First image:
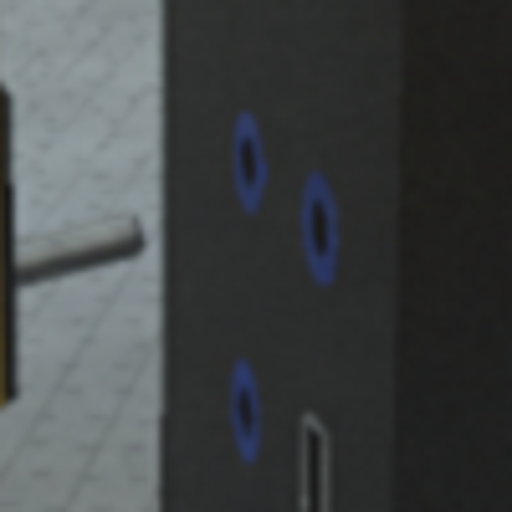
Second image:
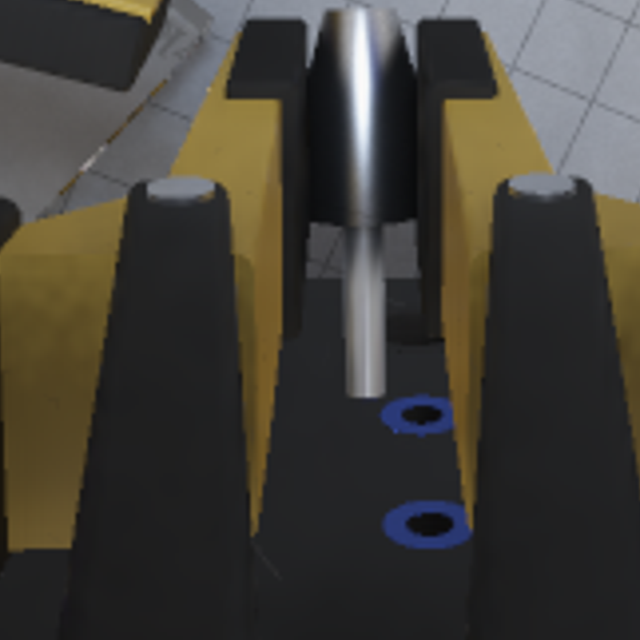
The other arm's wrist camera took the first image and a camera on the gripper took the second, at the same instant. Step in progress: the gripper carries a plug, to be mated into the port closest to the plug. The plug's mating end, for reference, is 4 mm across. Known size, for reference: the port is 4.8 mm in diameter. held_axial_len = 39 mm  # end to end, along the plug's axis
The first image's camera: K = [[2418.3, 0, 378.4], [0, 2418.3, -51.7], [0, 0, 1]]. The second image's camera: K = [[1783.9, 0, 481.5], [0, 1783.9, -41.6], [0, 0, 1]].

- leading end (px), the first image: (140, 232)
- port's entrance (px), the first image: (248, 162)
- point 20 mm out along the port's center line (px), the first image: (30, 177)
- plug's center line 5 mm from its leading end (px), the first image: (84, 247)
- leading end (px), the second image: (365, 398)
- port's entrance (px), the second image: (430, 524)
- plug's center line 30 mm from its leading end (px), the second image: (361, 96)
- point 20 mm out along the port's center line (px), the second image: (431, 334)
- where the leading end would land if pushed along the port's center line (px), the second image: (366, 506)
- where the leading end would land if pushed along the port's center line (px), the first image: (267, 222)

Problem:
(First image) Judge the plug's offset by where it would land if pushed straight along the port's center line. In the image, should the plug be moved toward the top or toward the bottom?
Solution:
Top

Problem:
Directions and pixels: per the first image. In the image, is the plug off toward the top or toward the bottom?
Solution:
Bottom

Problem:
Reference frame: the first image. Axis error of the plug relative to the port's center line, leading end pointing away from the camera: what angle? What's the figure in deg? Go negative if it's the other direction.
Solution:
-2

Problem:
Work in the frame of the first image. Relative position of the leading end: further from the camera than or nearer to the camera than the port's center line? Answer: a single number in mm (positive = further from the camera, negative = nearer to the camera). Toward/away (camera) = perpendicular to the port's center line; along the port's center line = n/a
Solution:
-4.9

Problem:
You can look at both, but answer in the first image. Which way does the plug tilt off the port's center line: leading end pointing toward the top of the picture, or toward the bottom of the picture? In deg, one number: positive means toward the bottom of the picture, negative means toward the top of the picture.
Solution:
-11

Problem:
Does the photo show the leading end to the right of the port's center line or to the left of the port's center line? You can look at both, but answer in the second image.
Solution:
left

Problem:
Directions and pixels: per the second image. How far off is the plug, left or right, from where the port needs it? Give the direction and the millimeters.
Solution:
6.4 mm left
